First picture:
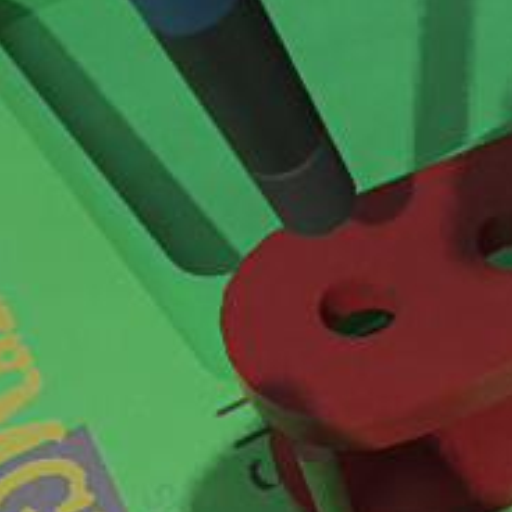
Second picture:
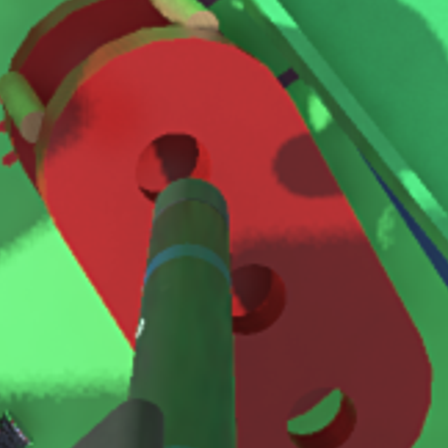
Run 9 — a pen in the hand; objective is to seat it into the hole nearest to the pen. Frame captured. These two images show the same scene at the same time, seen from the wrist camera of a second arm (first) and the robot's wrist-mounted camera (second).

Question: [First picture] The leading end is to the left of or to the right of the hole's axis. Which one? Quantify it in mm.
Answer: left, 2.1 mm

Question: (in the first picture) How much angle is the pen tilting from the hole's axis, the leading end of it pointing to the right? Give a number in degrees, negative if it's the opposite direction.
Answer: 10

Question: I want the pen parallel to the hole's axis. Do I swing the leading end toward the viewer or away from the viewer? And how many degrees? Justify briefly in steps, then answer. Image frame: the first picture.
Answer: If it were straight, the pen would be seen about 47° from end-on
It's seen about 35° from end-on
Its rear end leans 47 - 35 = 12° toward the viewer, so its leading end points away from the viewer
=> toward, 12 degrees

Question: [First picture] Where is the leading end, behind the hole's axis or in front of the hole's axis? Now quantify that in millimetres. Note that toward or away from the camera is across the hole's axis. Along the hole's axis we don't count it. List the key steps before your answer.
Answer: The first picture: leading end at (318, 203), hole at (359, 305)
The second picture: leading end at (191, 212), hole at (173, 170)
Let g be the gap along the axis, d the offset away from the first picture's camera, and s the offset to the right in the first picture
s ≈ -2.1 mm
In the first picture it looks 12.9 mm out along the axis: 0.66 g + 0.75 d + 0.01 s = 12.9
In the second picture it looks -1.8 mm across the axis (right is positive): 0.93 d - 0.36 s = -1.8
Solving: g = 22.7 mm, d = -2.7 mm
=> in front, 2.7 mm
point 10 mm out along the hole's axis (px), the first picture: (348, 256)
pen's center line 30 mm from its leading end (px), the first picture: (221, 40)
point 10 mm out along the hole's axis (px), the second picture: (190, 190)
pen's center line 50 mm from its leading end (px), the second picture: (185, 317)
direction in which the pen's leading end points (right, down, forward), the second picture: [0.01, -0.20, 0.98]
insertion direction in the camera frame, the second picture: [-0.25, -0.29, 0.92]
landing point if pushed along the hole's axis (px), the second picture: (152, 163)
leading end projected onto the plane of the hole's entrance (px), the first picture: (348, 322)
